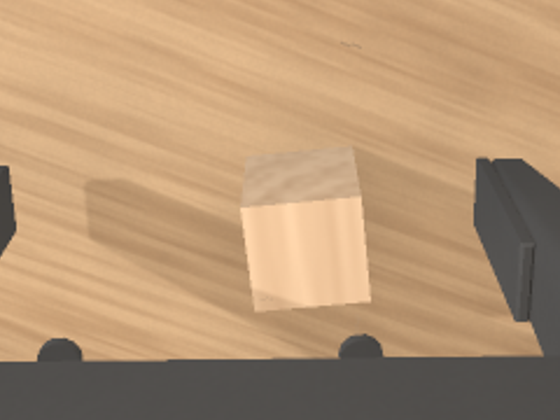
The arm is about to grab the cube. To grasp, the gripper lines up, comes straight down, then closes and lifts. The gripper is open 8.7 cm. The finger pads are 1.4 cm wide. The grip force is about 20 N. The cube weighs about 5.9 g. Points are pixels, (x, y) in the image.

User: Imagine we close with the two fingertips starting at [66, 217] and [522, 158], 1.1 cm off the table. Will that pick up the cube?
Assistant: Yes
